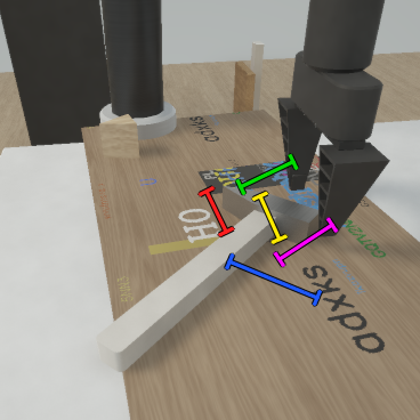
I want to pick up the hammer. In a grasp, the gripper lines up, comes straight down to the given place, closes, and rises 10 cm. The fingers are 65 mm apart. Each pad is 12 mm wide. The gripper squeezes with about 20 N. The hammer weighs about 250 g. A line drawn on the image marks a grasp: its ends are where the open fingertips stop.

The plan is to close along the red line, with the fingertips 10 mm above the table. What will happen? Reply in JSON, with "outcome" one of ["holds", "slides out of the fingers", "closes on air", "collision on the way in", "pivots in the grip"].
{"outcome": "collision on the way in"}
